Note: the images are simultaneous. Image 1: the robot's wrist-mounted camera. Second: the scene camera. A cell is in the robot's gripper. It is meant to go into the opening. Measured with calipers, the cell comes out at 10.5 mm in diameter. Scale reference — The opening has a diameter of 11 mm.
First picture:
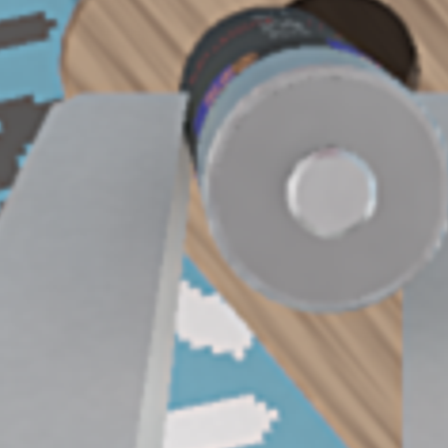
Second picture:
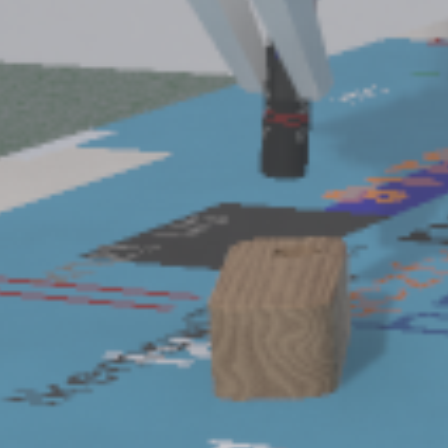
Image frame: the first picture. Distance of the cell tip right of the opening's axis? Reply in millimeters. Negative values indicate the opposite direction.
-3.5
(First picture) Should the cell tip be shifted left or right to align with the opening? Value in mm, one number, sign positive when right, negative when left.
3.5
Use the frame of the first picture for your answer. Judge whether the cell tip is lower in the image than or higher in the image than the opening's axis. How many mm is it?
0.9 mm higher
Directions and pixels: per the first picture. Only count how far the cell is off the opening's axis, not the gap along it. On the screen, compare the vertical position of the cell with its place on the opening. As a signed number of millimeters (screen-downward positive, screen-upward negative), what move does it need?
+0.9 mm
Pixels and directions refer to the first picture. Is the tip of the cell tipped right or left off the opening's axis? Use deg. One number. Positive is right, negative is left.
-6
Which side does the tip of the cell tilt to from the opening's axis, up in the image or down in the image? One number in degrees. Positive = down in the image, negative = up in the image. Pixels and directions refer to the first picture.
3
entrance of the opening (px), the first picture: [336, 70]
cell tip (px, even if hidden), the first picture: [268, 94]
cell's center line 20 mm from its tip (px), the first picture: [291, 129]
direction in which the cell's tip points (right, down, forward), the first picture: [-0.11, -0.06, 0.99]
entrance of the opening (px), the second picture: [296, 251]
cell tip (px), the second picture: [283, 174]
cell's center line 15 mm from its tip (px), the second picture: [287, 109]
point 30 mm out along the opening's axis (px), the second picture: [288, 120]
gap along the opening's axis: 17.2 mm
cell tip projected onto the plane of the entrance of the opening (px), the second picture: [287, 248]
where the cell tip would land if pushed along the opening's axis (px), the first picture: [282, 57]
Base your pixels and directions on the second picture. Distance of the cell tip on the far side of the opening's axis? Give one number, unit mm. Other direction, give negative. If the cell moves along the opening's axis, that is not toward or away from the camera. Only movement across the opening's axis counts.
3.1
